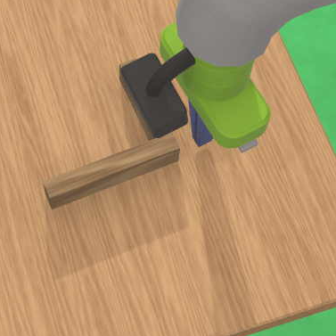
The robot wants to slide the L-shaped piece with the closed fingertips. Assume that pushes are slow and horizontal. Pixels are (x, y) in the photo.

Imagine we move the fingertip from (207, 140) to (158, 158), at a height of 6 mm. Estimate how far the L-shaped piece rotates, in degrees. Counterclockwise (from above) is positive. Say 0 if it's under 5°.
-10
